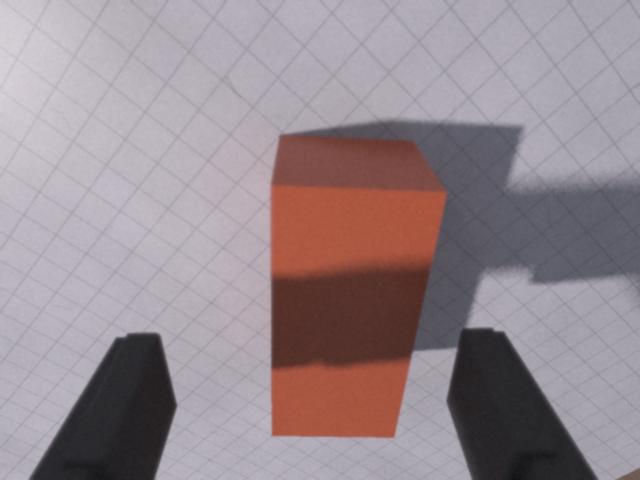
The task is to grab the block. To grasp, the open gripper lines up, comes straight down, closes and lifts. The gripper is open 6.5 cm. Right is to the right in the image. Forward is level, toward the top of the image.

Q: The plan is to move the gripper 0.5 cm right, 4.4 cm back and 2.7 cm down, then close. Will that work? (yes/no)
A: yes

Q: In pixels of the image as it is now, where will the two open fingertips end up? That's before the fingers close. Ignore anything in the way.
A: (228, 402) and (423, 399)
